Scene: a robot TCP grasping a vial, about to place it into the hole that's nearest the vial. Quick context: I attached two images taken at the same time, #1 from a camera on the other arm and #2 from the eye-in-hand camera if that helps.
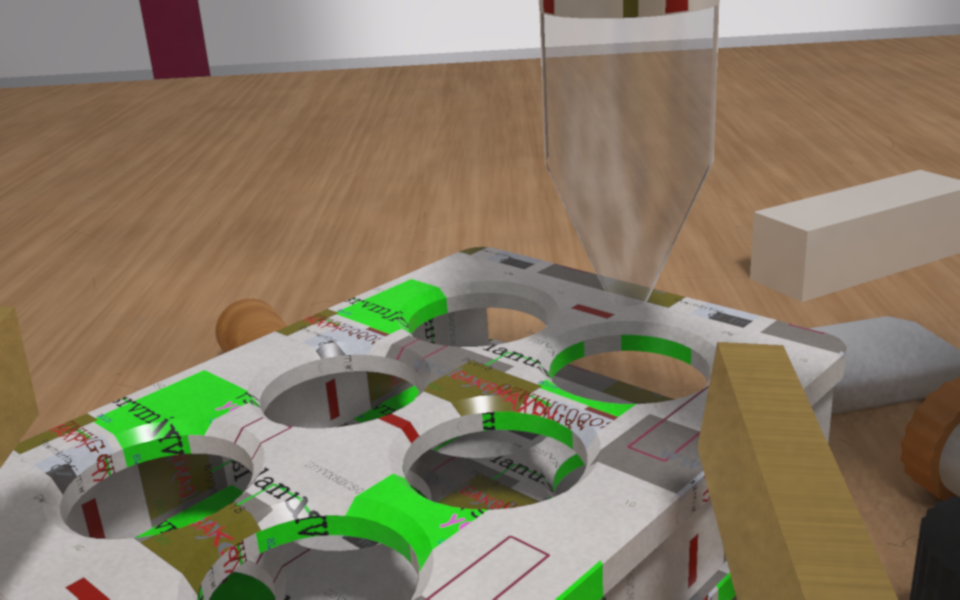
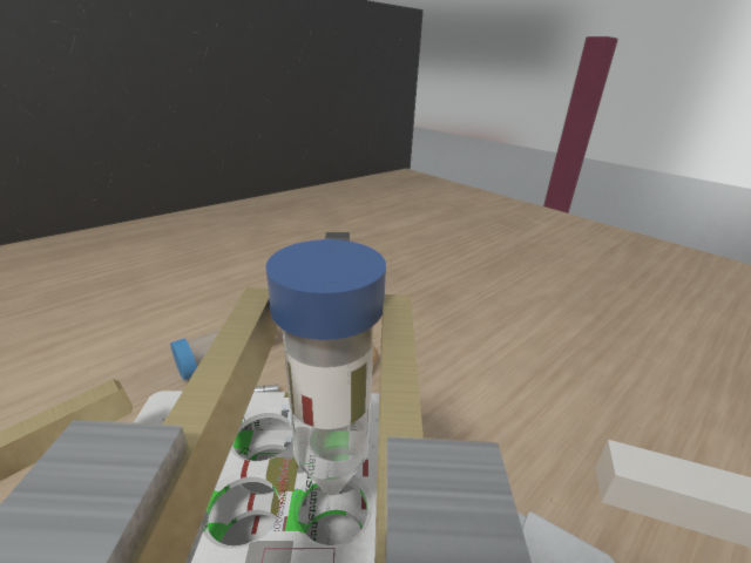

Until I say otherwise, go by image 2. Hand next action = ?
It's lined up and straight, so slide it straight in.
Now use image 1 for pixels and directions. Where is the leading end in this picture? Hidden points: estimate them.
[628, 297]
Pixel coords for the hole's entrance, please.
[628, 359]
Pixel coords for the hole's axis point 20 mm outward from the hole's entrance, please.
[629, 248]
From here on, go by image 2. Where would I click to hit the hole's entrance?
[333, 505]
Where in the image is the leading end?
[332, 487]
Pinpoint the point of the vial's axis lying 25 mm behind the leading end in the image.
[331, 442]
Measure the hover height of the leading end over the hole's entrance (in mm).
11 mm
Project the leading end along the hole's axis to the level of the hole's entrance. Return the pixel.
[333, 505]
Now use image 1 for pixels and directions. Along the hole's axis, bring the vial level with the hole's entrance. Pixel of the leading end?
[628, 359]
